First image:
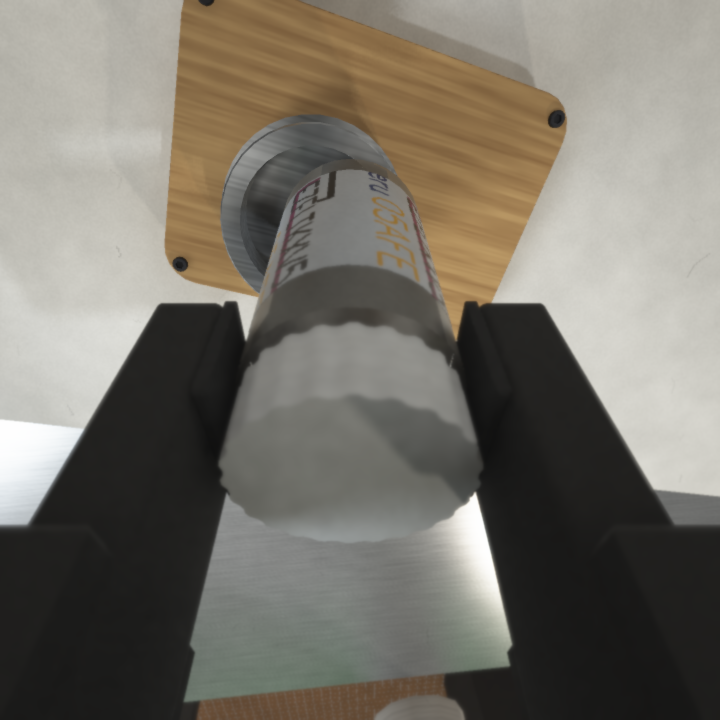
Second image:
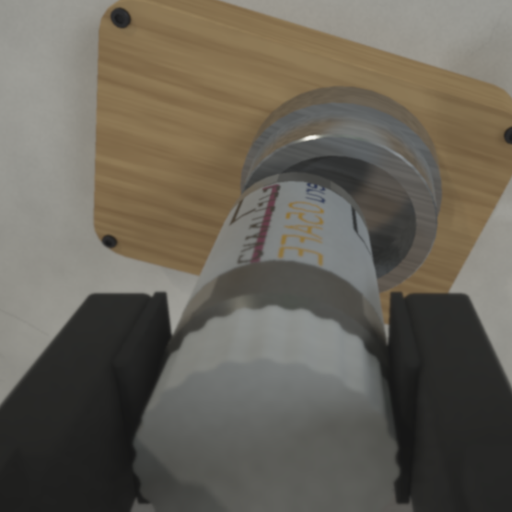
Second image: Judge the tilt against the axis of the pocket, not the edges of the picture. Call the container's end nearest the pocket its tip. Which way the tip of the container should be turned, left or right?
It should be turned to the right.
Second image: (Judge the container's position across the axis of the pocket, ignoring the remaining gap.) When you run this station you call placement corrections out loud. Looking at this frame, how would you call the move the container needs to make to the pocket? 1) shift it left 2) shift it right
2
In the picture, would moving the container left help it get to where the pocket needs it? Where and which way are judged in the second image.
No
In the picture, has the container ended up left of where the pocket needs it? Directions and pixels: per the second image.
Yes
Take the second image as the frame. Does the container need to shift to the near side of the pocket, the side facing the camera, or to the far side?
near
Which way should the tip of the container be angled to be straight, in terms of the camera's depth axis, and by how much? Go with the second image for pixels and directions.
Toward the camera, 14°
